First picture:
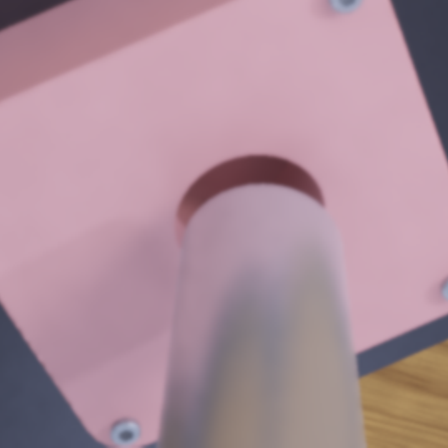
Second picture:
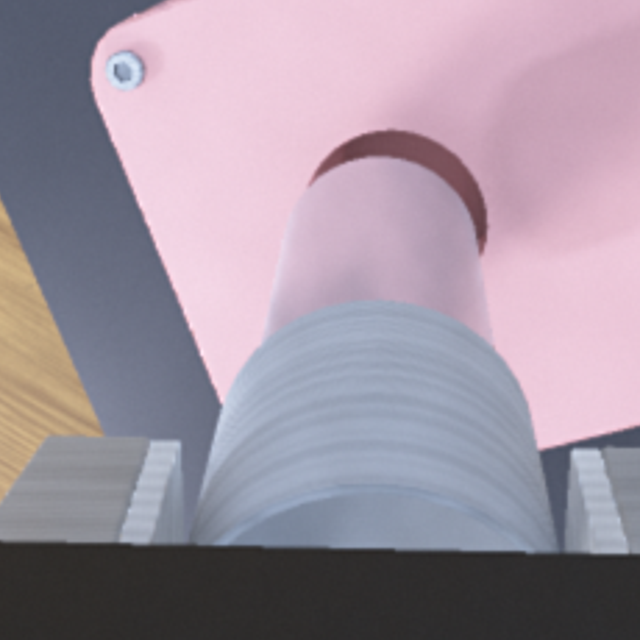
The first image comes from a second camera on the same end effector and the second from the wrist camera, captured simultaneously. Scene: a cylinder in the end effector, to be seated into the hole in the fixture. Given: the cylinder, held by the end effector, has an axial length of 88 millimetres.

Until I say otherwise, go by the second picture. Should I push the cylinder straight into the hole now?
No. Swing the cylinder's back end 11 deg left, pivoting on its tip. Move the cylinder 1 mm up in the image. Then push it straight in.
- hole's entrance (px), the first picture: [250, 220]
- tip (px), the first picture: [262, 252]
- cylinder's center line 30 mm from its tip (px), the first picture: [261, 415]
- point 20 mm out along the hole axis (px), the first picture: [277, 307]
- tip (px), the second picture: [379, 251]
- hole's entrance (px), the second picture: [394, 222]
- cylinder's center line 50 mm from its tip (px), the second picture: [376, 428]
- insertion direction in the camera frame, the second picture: [0.19, -0.36, 0.91]
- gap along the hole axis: 9 mm
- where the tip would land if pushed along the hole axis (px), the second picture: [394, 229]
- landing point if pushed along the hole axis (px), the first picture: [250, 215]
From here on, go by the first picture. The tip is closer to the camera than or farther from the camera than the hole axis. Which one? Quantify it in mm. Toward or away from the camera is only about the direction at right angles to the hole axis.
closer, 1 mm
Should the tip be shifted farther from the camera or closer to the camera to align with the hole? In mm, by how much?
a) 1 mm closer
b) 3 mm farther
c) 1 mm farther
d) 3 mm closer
c
